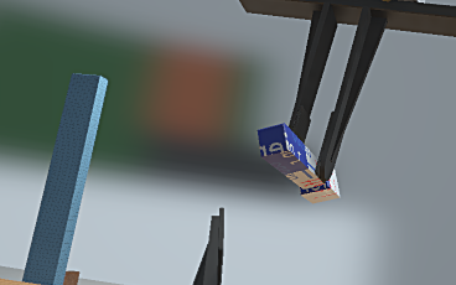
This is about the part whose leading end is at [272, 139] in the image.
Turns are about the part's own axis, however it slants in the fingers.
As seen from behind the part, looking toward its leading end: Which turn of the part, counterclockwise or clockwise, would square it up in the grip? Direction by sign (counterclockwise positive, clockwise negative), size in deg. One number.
26
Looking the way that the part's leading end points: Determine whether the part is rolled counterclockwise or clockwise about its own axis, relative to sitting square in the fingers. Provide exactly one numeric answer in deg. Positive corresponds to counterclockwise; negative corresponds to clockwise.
-26
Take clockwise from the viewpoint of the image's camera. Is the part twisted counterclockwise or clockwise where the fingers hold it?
counterclockwise
